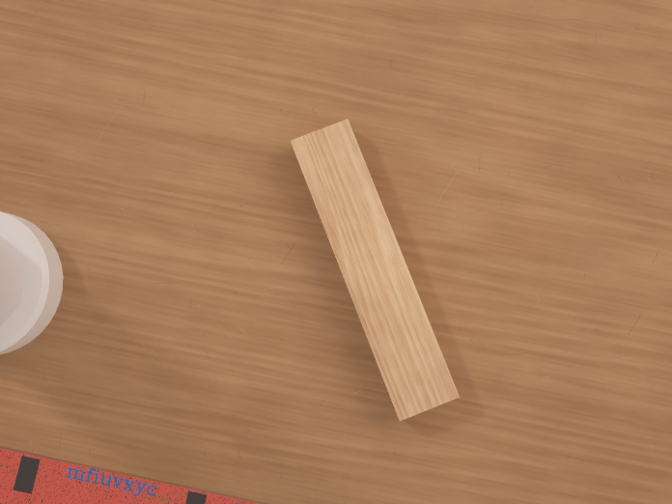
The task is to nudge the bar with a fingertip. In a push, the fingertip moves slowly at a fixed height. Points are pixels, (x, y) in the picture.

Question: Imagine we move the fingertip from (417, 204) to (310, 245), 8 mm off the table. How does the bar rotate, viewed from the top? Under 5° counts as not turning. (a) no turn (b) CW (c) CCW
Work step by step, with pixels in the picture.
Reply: In the picture, it goes mostly left.
The center of mass is at (372, 267).
The push's line passes above the center of mass.
Pushing left, above the center of mass, turns it counterclockwise.
Answer: c
